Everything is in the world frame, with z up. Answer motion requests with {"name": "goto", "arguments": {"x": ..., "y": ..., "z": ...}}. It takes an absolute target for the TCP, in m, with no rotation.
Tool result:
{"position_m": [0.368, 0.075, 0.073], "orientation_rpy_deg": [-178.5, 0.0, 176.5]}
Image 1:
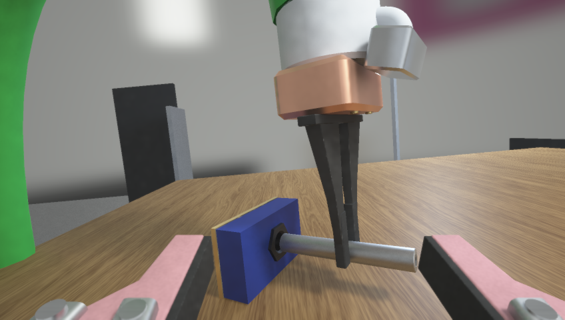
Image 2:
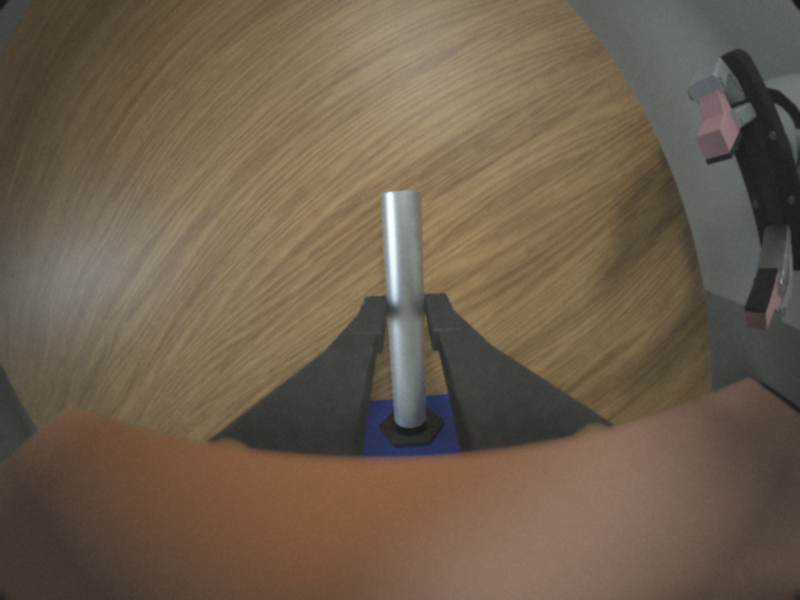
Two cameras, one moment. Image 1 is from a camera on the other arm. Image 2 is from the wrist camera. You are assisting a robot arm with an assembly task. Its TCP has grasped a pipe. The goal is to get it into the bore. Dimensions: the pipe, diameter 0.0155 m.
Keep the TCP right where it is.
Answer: {"name": "goto", "arguments": {"x": 0.368, "y": 0.075, "z": 0.073}}
